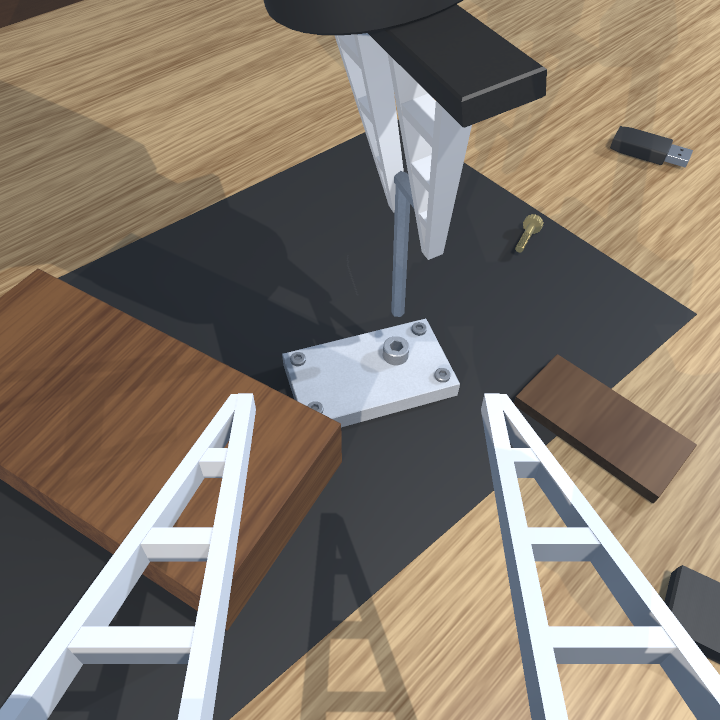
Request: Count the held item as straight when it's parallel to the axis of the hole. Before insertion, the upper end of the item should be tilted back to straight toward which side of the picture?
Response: Right
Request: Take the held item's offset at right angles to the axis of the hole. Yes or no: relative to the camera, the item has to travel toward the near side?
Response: Yes
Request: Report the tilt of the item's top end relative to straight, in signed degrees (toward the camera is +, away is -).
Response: -5°
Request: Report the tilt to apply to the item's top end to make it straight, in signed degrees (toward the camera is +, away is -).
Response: +5°
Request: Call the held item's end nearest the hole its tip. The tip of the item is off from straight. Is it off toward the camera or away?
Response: toward
